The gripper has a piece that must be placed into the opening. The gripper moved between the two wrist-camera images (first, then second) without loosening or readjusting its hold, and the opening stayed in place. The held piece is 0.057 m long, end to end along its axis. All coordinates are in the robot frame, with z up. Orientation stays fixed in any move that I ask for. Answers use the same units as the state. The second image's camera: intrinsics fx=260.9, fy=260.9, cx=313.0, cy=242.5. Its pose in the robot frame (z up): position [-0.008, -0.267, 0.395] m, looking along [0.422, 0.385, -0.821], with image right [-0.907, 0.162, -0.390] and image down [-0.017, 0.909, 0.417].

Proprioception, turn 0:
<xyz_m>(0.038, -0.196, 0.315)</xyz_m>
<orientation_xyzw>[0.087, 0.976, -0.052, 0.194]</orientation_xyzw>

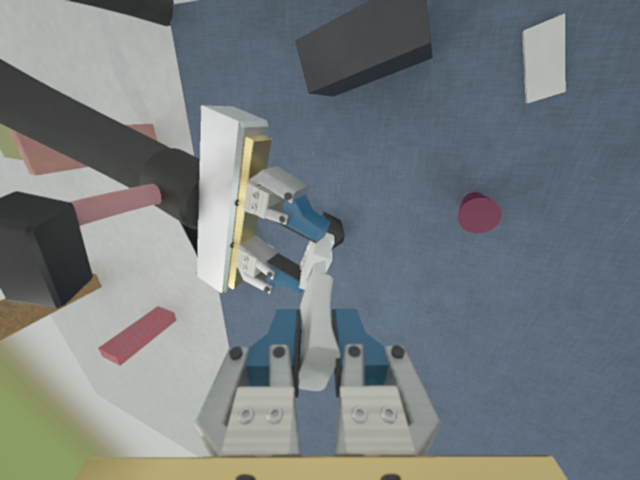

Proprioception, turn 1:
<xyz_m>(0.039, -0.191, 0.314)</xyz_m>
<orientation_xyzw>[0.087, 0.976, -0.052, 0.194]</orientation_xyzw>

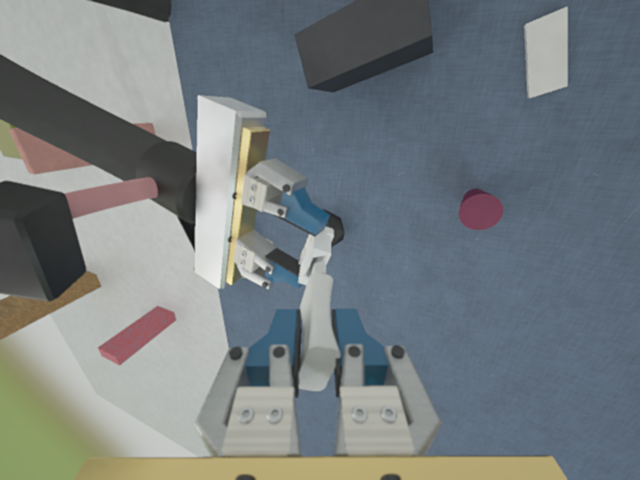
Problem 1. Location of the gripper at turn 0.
(0.038, -0.196, 0.315)

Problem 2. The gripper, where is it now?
(0.039, -0.191, 0.314)
